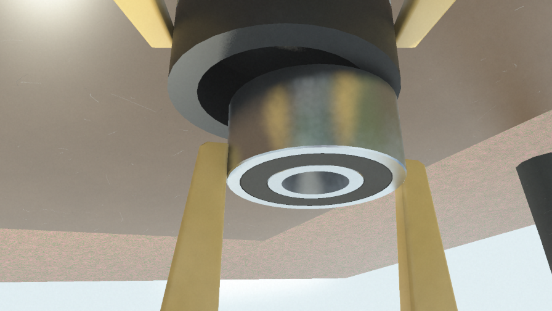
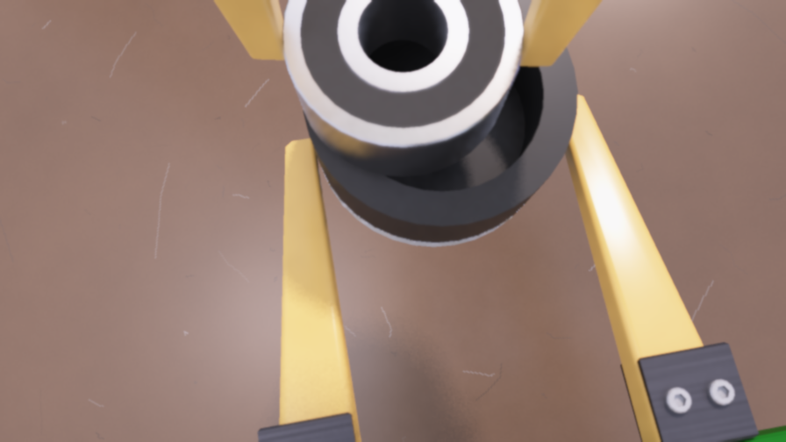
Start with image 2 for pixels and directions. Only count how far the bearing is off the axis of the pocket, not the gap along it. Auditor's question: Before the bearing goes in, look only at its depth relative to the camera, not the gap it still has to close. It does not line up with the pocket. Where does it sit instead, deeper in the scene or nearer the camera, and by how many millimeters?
Deeper in the scene, 1 mm
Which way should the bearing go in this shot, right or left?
It should go right.
